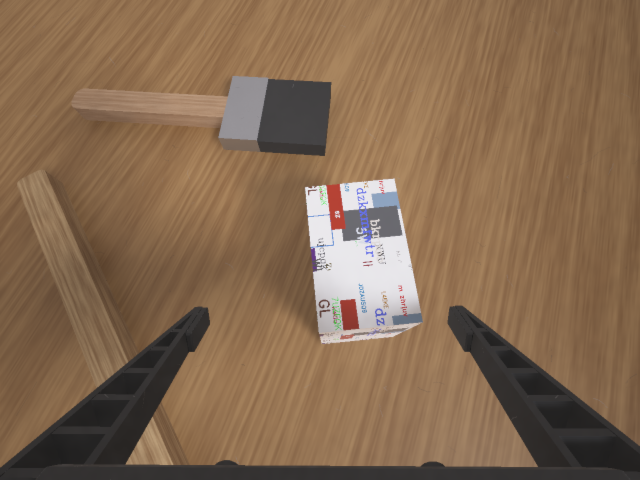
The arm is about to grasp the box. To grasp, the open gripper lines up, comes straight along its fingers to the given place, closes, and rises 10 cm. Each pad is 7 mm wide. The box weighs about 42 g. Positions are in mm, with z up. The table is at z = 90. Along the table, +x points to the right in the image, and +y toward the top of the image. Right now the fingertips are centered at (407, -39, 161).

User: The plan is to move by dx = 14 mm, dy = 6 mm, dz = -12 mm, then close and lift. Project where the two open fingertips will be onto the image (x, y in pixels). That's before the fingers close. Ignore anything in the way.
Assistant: (255, 304) and (471, 303)

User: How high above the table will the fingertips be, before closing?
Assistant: 58 mm

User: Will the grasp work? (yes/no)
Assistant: yes
